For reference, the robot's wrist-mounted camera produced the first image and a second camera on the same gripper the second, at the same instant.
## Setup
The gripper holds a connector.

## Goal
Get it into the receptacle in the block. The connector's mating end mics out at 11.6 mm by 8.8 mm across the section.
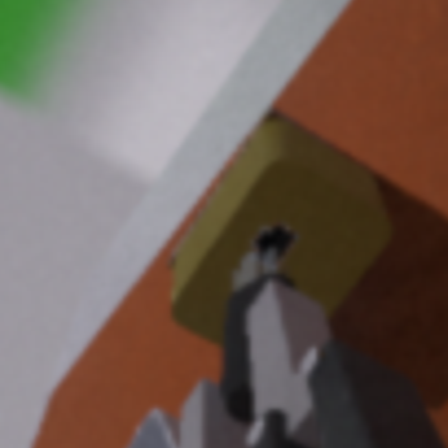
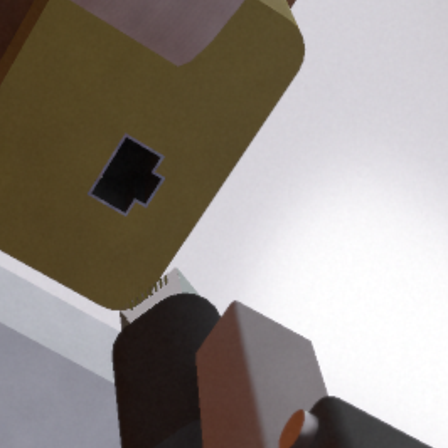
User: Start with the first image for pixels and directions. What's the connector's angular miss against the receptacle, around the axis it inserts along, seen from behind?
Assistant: 21 degrees clockwise
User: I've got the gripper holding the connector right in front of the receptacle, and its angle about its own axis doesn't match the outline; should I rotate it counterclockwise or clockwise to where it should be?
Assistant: Rotate it 21° counterclockwise.
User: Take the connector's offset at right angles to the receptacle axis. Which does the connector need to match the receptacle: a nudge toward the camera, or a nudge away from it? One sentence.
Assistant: It needs a nudge away from the camera.
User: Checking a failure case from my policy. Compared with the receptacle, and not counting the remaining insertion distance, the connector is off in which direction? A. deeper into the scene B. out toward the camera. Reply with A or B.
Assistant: B
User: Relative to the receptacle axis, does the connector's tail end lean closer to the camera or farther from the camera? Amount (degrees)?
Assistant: 1 degree farther
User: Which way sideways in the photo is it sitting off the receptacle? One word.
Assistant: left
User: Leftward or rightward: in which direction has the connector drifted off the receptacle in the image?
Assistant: Leftward
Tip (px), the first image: [262, 269]
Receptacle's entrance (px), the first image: [275, 246]
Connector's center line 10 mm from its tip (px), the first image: [262, 289]
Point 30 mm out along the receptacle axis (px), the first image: [281, 296]
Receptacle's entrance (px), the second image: [125, 175]
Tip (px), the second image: [159, 302]
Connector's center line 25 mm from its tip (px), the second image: [172, 367]
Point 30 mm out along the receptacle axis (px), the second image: [126, 237]
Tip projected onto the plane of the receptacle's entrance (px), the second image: [155, 227]
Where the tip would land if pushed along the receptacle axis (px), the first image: [257, 214]
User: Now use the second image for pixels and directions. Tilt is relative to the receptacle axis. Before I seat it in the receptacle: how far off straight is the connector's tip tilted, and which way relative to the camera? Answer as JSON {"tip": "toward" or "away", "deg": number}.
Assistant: {"tip": "away", "deg": 2}
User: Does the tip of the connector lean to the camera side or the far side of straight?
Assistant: It leans to the far side, by 2°.
